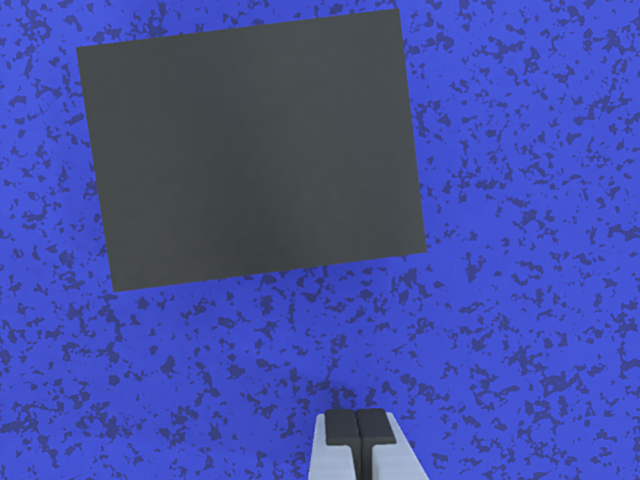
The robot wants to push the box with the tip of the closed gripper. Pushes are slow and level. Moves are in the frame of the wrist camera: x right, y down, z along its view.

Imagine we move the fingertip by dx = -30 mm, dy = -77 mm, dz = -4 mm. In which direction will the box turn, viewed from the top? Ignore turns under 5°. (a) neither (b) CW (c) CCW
b

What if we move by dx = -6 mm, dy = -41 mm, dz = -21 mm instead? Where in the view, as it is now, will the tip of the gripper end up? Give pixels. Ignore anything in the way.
(333, 312)

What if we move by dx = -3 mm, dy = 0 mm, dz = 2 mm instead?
(345, 448)
